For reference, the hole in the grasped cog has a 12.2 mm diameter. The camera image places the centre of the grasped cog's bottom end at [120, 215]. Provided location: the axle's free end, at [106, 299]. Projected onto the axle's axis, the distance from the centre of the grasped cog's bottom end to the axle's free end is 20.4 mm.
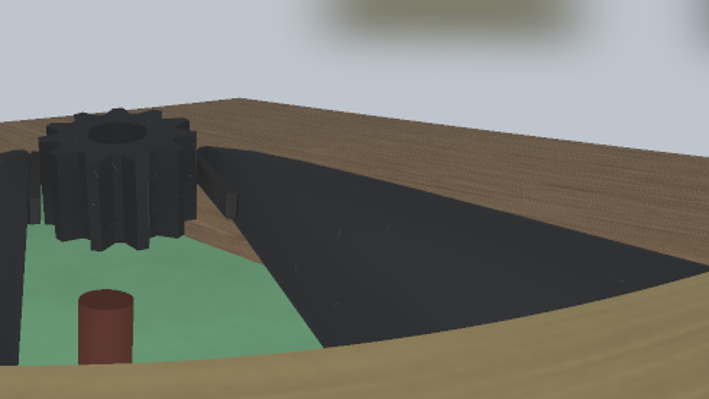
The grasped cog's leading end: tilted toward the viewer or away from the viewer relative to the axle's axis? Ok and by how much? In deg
10 deg away

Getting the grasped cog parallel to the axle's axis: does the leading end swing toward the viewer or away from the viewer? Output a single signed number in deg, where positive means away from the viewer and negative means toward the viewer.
-10

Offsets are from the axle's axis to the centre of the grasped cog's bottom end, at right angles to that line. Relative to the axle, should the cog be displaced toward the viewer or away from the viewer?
Away from the viewer

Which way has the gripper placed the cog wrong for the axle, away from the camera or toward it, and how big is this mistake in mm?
Toward the camera, 4.3 mm.

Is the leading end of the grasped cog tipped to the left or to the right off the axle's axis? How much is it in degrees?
3 deg right

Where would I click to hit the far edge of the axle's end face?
[106, 289]

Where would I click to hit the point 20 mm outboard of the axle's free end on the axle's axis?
[107, 211]

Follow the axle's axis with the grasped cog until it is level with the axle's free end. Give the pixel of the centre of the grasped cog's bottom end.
[118, 307]

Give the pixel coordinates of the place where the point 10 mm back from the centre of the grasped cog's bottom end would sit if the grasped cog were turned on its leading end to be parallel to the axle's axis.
[120, 167]
